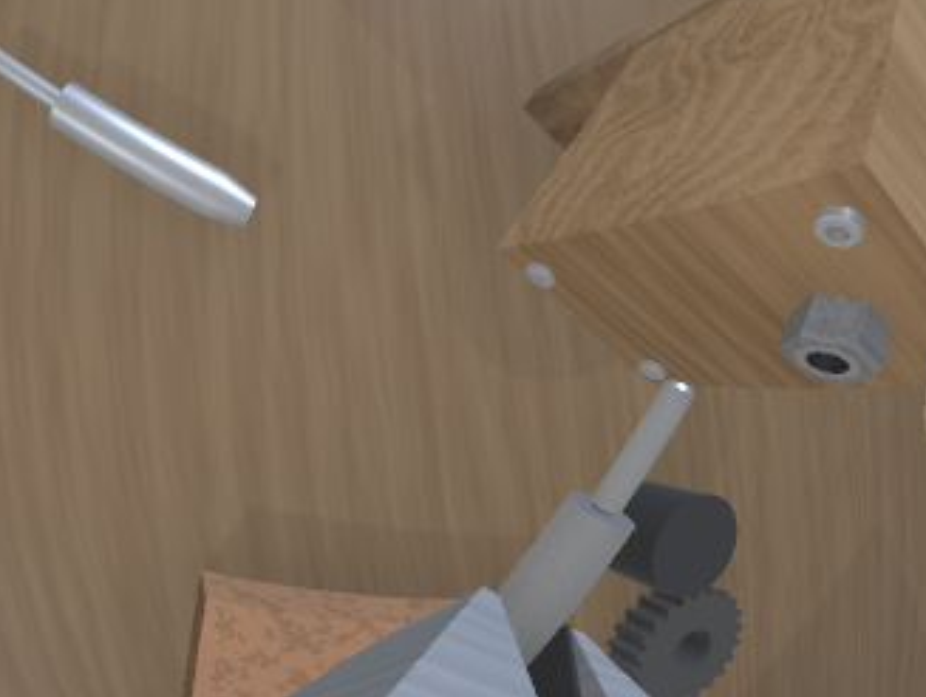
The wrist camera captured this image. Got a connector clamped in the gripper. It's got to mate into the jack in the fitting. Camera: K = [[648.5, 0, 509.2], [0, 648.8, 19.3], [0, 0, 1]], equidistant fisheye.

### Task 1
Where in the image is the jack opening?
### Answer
(827, 362)

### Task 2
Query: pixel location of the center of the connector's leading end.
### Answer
(682, 383)

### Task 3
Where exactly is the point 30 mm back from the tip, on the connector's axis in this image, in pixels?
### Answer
(547, 585)

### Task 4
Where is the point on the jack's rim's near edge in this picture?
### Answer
(833, 354)

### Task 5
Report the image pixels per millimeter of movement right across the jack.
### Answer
9.8

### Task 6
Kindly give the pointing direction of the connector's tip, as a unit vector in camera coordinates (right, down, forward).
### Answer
[0.52, -0.80, 0.32]

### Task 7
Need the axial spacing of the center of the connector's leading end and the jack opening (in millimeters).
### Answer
2.4 mm

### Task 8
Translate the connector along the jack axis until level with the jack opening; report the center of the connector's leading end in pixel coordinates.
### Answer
(691, 366)

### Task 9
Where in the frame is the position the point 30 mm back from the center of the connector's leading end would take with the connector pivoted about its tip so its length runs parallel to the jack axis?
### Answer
(546, 607)

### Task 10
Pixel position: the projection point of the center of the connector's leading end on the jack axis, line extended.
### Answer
(819, 384)

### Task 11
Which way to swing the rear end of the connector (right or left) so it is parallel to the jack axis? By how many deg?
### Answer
right, 5 degrees

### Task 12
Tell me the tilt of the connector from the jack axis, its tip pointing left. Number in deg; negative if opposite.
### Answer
-5

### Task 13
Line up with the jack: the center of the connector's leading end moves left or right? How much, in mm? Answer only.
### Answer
right, 13.6 mm

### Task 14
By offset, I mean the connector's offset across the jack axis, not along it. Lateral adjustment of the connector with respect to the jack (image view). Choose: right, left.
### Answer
Right

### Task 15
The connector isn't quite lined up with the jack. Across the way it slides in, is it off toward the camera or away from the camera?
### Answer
away

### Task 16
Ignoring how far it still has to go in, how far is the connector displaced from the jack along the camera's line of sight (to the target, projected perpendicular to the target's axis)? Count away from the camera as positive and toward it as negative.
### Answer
+14.2 mm

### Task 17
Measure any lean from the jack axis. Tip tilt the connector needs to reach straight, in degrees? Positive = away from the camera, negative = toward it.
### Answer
+20°

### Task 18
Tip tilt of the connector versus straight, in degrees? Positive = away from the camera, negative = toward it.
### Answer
-20°
